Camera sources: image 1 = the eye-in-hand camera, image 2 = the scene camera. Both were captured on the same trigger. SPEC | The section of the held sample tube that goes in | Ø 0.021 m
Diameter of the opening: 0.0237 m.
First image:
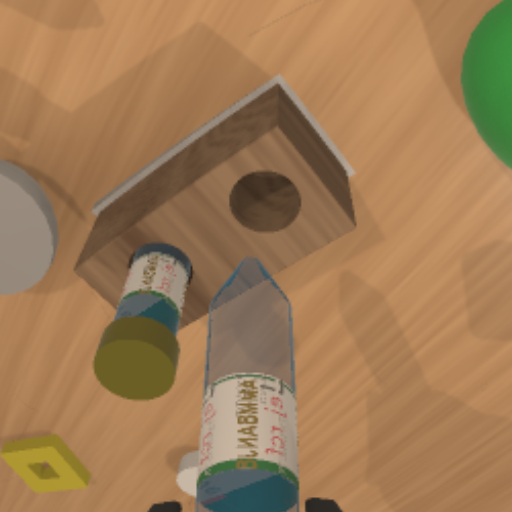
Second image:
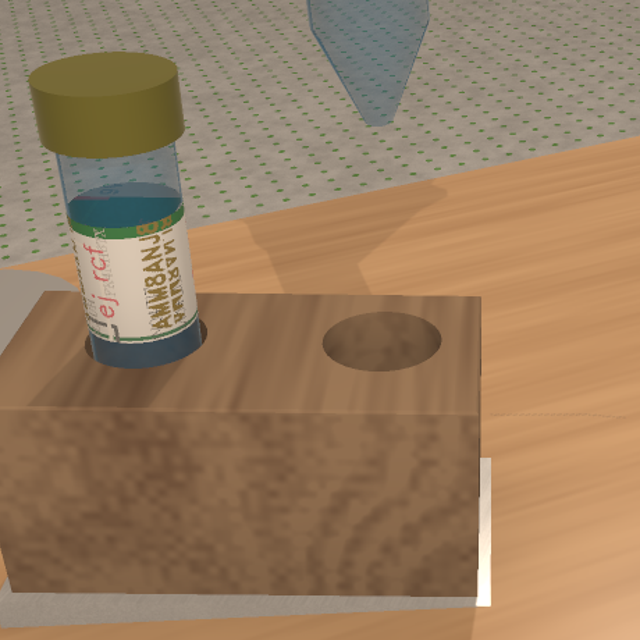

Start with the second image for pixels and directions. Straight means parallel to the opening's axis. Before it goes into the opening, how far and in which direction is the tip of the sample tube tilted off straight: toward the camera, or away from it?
6° away from the camera

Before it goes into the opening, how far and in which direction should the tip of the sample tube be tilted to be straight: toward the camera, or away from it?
6° toward the camera

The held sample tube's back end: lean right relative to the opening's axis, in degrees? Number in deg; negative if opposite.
-3

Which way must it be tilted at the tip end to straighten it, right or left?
left

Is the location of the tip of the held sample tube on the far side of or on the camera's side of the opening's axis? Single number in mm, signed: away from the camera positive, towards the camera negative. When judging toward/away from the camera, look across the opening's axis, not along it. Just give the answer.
5

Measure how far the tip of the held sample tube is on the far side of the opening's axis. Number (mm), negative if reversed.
5

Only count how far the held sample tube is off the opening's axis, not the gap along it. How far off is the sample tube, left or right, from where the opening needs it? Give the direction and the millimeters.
1 mm right

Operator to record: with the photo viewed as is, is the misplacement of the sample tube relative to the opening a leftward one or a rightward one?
Rightward
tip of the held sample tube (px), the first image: (250, 263)
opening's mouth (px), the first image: (265, 202)
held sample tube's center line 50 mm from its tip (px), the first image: (249, 410)
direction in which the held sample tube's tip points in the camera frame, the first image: [0.05, -0.80, 0.60]
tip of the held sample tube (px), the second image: (378, 120)
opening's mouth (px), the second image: (382, 340)
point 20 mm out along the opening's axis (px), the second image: (378, 249)
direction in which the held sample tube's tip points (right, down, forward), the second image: [0.02, 0.78, 0.62]
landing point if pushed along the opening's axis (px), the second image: (386, 327)
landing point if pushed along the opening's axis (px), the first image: (256, 190)

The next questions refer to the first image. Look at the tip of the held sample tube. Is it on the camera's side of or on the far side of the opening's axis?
camera's side

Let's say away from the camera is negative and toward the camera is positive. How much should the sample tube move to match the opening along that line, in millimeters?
-4 mm
